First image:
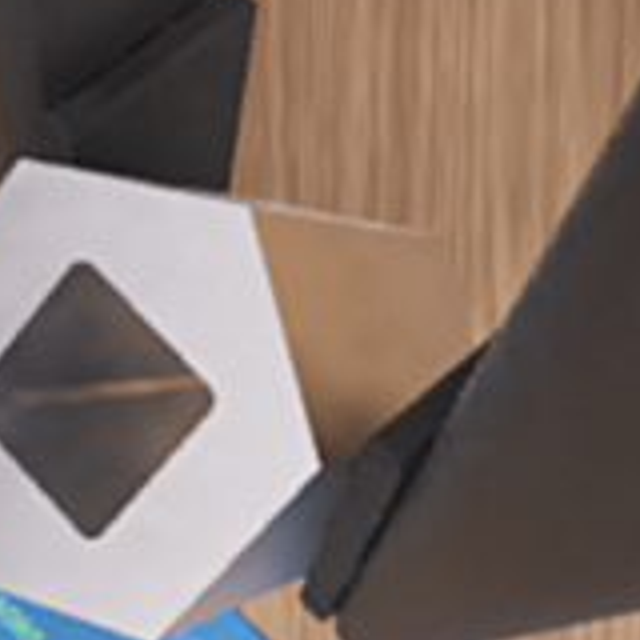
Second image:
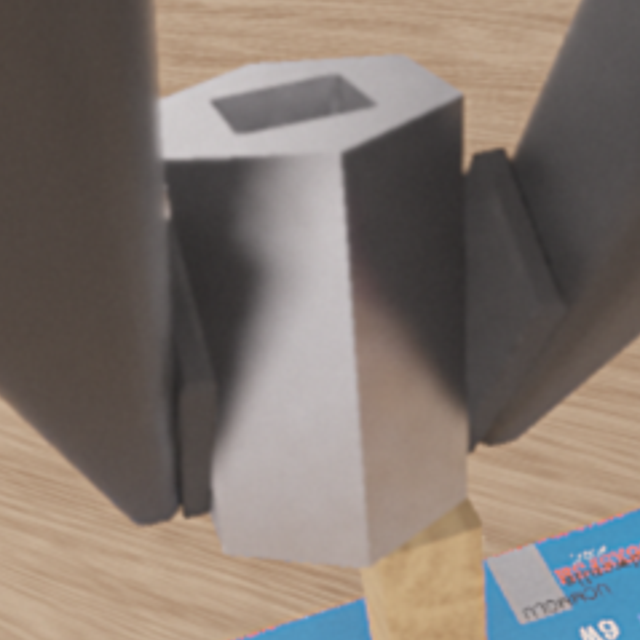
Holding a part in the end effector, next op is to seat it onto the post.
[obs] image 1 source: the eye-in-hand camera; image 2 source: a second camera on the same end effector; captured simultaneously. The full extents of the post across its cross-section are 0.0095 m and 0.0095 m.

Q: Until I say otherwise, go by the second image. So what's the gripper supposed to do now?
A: Tilt the part's rear end 3.6 degrees to the left and 13.3 degrees toward the viewer, pivoting on its leading end. Move the part 7.1 mm to the right and 1.2 mm away from the viewer. Then guide it straight on.
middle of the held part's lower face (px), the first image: (320, 375)
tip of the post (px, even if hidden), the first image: (258, 303)
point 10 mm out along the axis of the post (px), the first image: (234, 289)
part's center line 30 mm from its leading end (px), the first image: (114, 398)
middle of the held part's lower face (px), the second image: (326, 489)
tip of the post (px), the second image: (412, 505)
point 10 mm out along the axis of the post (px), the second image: (403, 426)
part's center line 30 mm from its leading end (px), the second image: (293, 144)
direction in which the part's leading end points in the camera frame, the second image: [0.15, 0.81, 0.57]
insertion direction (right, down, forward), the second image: [0.22, 0.65, 0.73]
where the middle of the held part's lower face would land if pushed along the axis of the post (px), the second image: (333, 527)
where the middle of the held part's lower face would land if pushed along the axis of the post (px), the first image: (328, 378)
